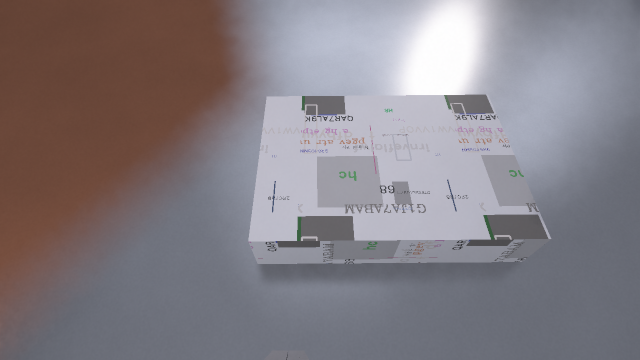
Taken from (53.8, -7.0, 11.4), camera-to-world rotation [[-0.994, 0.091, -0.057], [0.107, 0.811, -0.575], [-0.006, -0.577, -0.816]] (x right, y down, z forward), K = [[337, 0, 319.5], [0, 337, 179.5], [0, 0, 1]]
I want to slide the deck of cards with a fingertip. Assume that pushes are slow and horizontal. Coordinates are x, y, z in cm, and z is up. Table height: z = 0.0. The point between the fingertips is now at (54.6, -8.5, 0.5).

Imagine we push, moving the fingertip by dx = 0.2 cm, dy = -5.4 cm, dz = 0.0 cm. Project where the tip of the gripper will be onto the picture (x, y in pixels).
(275, 202)

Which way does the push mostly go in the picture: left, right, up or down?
up

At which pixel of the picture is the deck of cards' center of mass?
(383, 171)

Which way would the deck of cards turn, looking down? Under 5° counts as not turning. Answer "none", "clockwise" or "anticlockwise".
clockwise

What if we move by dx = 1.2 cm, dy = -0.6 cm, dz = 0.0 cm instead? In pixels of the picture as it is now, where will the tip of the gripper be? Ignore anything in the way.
(246, 338)

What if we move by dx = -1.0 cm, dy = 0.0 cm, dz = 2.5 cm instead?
(321, 336)

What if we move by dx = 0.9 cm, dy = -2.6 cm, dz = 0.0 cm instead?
(258, 273)

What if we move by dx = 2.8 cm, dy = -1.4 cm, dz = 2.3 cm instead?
(166, 293)
